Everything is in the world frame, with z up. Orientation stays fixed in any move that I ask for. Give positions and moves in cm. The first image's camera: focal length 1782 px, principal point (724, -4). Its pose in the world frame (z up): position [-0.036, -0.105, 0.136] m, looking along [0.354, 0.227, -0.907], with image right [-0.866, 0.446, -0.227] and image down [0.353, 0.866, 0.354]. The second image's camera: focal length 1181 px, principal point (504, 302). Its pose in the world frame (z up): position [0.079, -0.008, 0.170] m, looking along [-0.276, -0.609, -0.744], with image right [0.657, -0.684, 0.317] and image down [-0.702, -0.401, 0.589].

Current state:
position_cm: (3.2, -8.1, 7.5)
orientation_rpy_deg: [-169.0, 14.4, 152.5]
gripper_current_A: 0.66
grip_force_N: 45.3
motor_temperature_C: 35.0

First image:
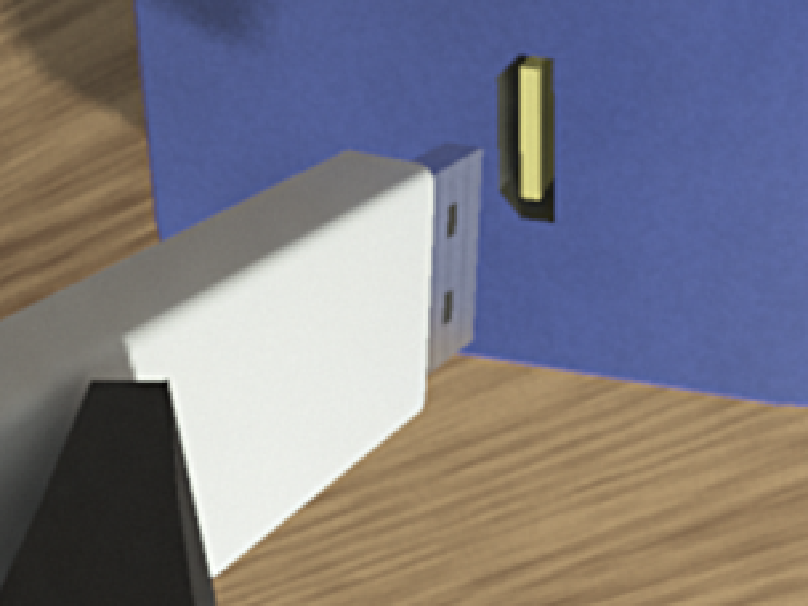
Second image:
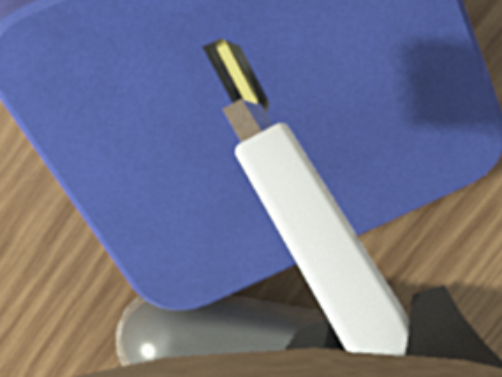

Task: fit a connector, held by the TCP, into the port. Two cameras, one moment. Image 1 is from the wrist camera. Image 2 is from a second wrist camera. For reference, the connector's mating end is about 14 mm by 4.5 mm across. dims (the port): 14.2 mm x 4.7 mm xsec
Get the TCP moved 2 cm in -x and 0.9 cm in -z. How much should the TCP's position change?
(-2.0, 0.0, -0.9)
